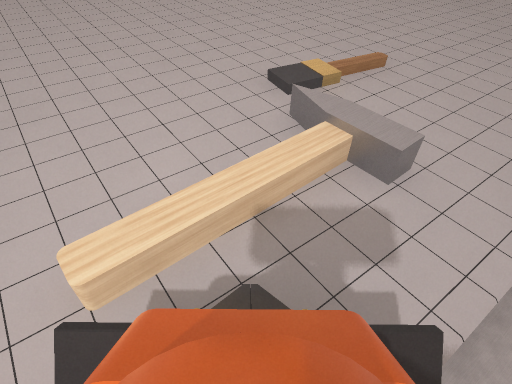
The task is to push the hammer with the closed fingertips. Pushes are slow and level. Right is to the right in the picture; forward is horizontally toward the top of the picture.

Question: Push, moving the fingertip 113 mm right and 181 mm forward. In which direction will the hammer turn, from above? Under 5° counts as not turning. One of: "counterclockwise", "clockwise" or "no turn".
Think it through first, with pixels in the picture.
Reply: The push goes from [250, 294] to [377, 114].
In the picture, it goes mostly up.
The center of mass is at [343, 137].
The push's line passes right of the center of mass.
Pushing up, right of the center of mass, turns it counterclockwise.
Answer: counterclockwise
